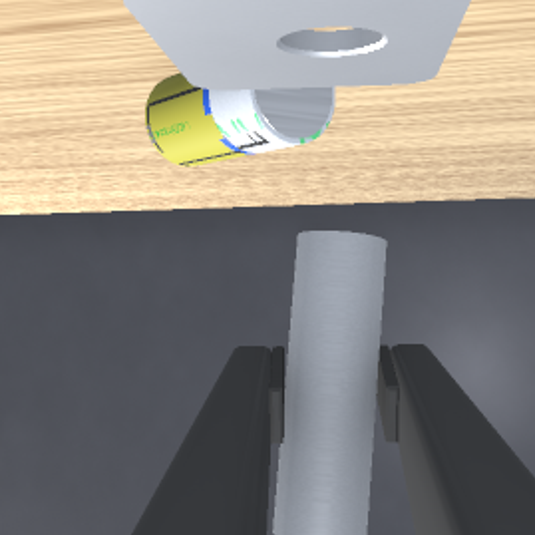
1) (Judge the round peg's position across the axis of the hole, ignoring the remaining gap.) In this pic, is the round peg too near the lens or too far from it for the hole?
Too far
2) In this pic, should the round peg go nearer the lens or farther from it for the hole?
Nearer
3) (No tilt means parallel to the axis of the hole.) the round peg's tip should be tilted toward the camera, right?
yes
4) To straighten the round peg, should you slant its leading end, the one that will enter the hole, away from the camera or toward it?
toward
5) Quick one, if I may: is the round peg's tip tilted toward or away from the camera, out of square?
Away
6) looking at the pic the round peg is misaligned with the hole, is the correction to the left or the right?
to the left
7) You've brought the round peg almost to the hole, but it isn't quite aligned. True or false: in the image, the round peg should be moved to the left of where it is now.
True
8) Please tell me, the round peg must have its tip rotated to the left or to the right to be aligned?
To the left.
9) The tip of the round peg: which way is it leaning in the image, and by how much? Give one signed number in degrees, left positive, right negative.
-5°
